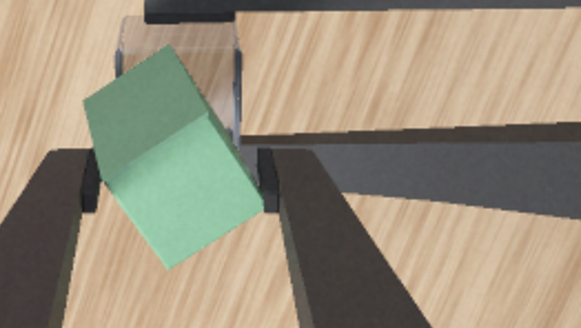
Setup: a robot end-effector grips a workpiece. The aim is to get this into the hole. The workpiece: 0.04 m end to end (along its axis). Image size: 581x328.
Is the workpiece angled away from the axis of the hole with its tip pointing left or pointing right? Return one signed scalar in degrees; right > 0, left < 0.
-10
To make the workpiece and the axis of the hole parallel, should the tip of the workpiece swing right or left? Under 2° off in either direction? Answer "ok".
right
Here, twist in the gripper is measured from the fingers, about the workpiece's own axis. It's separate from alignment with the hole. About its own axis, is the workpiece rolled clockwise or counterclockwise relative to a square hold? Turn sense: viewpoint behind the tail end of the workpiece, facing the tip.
counterclockwise
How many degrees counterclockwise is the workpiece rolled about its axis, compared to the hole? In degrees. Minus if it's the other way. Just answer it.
32
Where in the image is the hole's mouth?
[178, 107]
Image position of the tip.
[152, 111]
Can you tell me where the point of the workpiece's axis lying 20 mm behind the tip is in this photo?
[168, 149]
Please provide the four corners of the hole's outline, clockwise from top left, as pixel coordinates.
[120, 54], [236, 53], [234, 159], [123, 160]
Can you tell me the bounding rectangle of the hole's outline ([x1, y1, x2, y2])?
[120, 53, 236, 160]
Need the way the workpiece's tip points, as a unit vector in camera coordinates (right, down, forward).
[-0.13, -0.37, 0.92]
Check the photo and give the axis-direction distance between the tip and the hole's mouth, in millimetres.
3
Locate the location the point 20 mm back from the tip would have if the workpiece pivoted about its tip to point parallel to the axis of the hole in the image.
[150, 150]
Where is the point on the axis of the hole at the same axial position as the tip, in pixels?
[178, 113]
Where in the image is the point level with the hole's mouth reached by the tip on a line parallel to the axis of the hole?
[153, 106]
